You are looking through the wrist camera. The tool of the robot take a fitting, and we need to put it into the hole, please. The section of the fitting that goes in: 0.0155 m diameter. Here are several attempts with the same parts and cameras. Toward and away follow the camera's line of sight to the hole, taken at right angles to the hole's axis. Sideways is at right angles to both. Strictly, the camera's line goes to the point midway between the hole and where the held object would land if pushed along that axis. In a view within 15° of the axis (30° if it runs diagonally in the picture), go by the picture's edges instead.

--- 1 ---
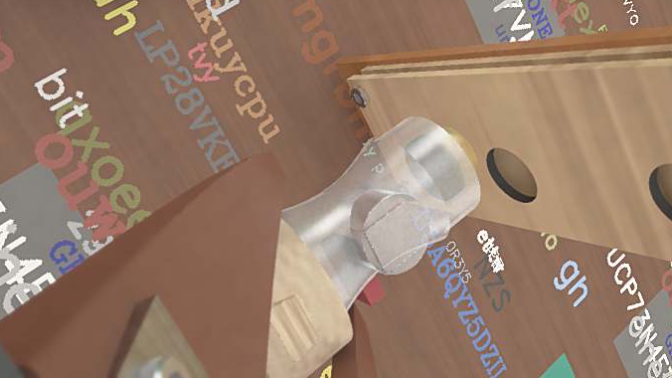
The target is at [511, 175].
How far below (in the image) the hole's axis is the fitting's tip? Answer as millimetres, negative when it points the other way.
-13

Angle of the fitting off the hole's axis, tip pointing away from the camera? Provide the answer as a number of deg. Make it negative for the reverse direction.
0

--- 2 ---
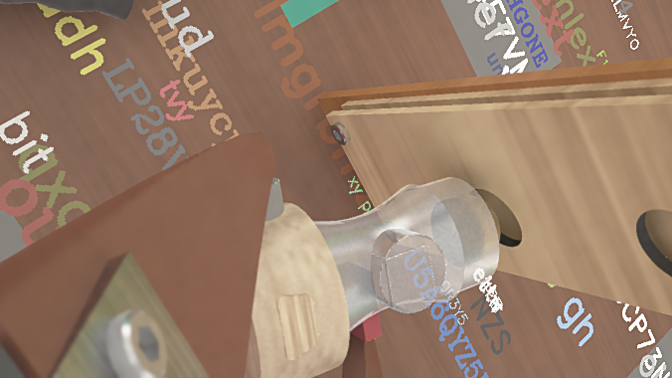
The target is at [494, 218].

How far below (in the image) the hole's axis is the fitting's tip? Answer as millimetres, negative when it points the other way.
-1

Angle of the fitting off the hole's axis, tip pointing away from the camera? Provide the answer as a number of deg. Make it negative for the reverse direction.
10

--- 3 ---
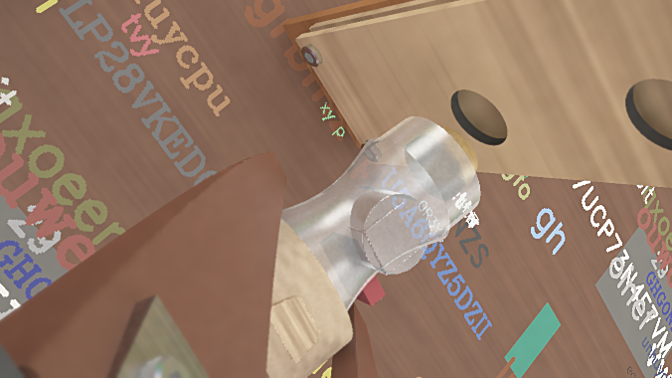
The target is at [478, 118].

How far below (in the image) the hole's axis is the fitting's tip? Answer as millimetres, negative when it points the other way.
2

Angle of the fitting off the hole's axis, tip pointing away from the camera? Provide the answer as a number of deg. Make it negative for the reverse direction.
0

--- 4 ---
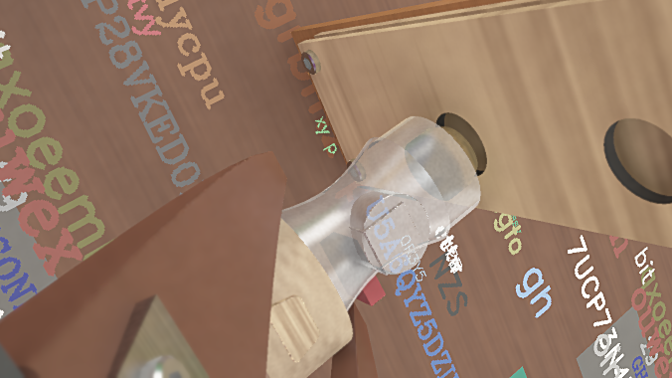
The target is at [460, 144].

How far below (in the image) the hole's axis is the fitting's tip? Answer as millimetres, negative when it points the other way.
1

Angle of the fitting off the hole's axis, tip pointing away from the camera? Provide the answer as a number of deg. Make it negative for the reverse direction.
-2

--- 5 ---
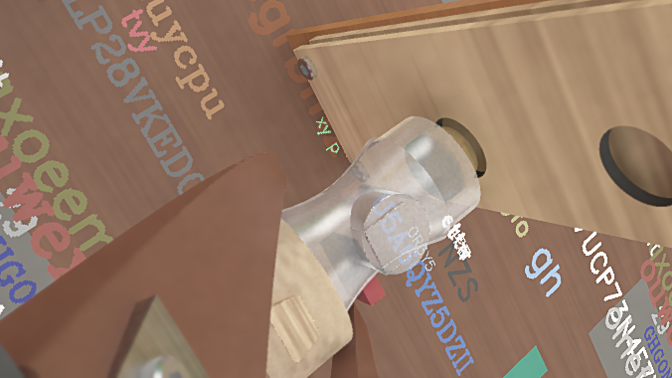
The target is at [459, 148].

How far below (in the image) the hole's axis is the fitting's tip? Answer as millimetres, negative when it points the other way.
0

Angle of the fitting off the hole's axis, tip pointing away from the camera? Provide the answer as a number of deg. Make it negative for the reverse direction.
0

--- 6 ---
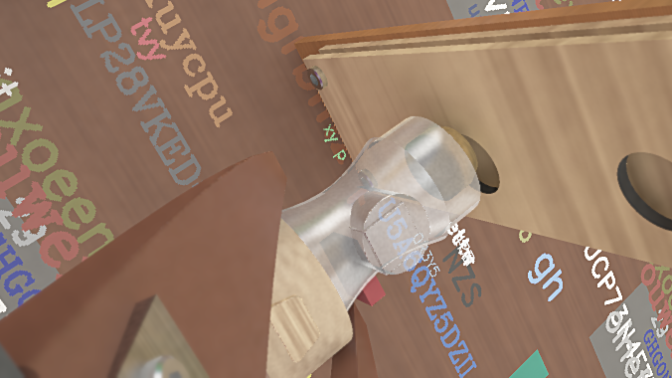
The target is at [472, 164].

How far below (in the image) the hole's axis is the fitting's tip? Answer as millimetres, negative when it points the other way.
-5

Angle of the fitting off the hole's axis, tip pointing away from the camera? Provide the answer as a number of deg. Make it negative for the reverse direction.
0
